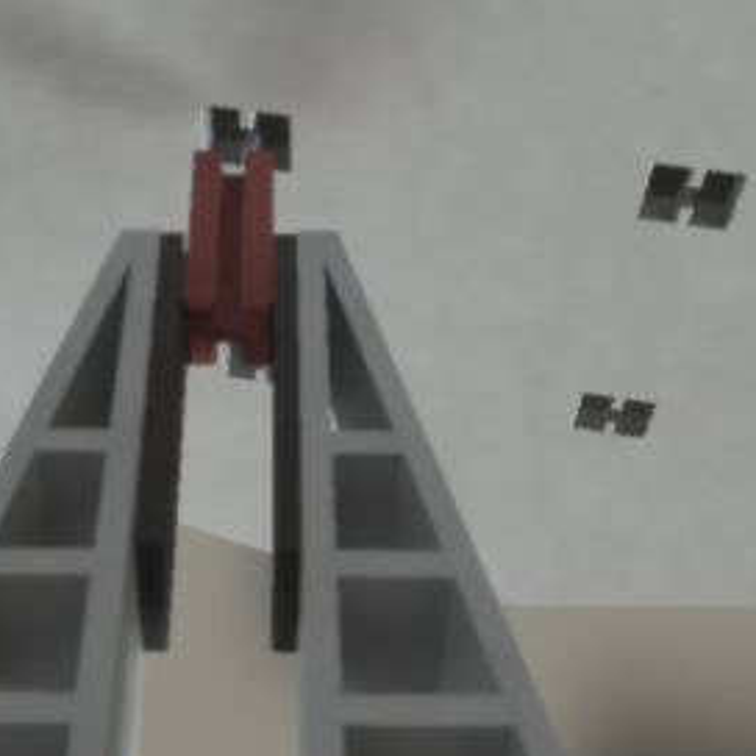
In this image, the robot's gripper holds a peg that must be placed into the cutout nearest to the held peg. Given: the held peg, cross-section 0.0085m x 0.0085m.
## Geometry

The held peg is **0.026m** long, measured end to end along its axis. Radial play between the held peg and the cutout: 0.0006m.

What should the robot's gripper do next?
Swing the peg's back end 7° left and 18° to the far side, pivoting on its tip. Then slide it straight in.
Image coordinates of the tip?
[234, 180]
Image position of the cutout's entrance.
[246, 139]
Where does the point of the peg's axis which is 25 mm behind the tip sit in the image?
[228, 333]
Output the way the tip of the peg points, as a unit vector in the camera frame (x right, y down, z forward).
[0.00, -0.68, 0.73]
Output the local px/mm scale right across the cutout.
9.1
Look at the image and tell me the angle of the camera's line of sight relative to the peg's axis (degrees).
36°
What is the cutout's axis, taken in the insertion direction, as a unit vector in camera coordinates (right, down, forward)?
[0.18, -0.85, 0.50]
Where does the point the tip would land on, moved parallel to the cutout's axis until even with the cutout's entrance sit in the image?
[244, 139]
